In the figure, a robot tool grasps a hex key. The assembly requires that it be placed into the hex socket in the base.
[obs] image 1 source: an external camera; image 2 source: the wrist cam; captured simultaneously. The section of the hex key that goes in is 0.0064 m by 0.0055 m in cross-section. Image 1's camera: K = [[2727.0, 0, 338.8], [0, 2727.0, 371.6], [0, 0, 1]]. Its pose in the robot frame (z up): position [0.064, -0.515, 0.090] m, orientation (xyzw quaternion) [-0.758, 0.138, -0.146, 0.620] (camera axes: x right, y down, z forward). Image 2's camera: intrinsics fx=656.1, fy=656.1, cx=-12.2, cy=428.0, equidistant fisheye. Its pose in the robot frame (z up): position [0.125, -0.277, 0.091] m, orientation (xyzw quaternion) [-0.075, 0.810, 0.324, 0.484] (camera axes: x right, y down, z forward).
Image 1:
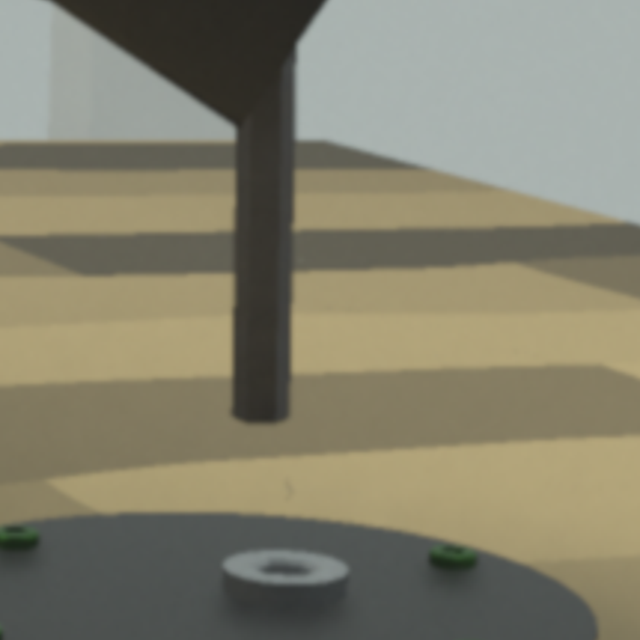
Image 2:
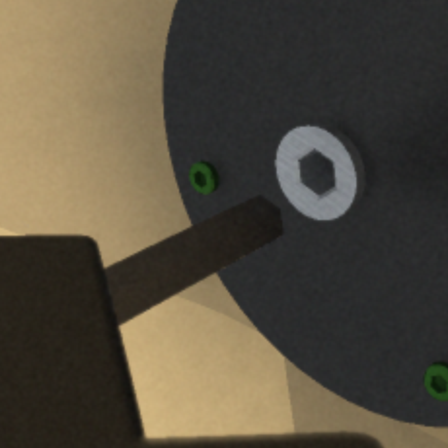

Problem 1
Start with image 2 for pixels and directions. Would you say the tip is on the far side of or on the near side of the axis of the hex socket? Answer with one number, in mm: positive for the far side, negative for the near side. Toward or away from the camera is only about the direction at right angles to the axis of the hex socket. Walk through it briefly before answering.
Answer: Image 2: tip at [265, 218], hex socket at [314, 173]
Image 1: tip at [260, 419], hex socket at [285, 567]
Let g be the gap along the axis, d the offset away from image 2's camera, and s the offset downward in image 2
s ≈ 2.9 mm
In image 2 it looks 7.9 mm out along the axis: 0.59 g + 0.81 d - 0.02 s = 7.9
In image 1 it looks 15.7 mm out along the axis: 0.97 g + 0.21 d + 0.15 s = 15.7
Solving: g = 16.2 mm, d = -1.9 mm
Answer: -1.9
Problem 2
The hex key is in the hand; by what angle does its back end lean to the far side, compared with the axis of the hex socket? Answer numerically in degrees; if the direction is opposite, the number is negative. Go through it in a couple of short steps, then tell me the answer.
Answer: If it were straight, the hex key would be seen about 41° from end-on
It's seen about 41° from end-on
Its back end leans 41 - 41 = 0°
Answer: 0
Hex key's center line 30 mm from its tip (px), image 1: [265, 142]
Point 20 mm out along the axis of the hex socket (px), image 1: [294, 387]
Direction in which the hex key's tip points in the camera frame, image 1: [-0.02, 0.98, 0.18]
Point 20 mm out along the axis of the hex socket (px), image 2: [226, 209]
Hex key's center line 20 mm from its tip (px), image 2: [154, 275]
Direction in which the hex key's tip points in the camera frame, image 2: [0.82, -0.48, 0.33]
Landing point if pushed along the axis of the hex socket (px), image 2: [332, 188]
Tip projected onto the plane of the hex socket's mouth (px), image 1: [254, 565]
